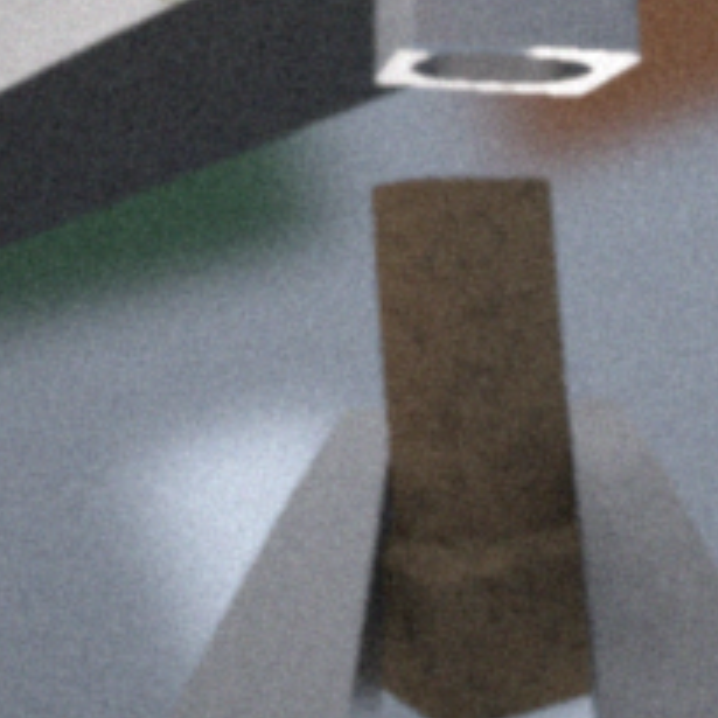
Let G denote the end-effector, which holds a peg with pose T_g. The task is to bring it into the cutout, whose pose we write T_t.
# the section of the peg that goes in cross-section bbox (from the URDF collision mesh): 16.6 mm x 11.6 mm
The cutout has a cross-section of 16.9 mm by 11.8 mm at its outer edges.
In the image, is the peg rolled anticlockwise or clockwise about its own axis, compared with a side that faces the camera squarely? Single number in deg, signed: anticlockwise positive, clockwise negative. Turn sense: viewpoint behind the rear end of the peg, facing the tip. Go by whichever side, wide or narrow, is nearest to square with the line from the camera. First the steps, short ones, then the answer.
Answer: Across its tip, its midline runs from (377, 184) to (538, 184)
Square to the camera, that would run from (370, 190) to (553, 178)
So it's rolled about 29° clockwise
=> -29
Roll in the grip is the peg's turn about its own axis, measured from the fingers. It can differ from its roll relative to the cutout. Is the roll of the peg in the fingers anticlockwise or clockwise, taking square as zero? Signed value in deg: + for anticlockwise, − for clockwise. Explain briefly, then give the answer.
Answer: Across its tip, its midline runs from (377, 184) to (538, 184)
Square in the fingers, that would run from (370, 190) to (553, 178)
So it's rolled about 32° clockwise
=> -32
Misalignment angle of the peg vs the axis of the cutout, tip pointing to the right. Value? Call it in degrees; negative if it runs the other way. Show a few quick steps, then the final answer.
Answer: Tip at (461, 184)
30 mm back along its center line: (486, 517)
If it were straight, that would be at (467, 519)
The difference has a component of 19.4 px to the right
At about 11.41 px/mm, that's 19.4 / 11.41 = 1.7 mm
Its rear end leans asin(1.7 / 30) = 3° that way, so its tip points to the left
=> -3
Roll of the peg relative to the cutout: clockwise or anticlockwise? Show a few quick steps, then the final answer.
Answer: Across its tip, its midline runs from (377, 184) to (538, 184)
Matched to the cutout, that would run from (370, 187) to (548, 181)
So it's rolled about 14° clockwise
=> Clockwise
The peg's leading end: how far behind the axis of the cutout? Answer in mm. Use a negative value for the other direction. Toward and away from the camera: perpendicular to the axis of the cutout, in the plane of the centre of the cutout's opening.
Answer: 2.0
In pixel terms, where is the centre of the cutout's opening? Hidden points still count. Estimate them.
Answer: (502, 70)
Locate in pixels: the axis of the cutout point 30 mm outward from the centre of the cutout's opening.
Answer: (508, 409)
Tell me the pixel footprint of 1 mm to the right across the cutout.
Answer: 11.2
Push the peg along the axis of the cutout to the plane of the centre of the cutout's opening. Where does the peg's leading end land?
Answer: (460, 75)
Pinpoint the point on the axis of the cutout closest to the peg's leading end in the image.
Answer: (504, 181)
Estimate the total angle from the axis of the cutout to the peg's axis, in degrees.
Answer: 3°
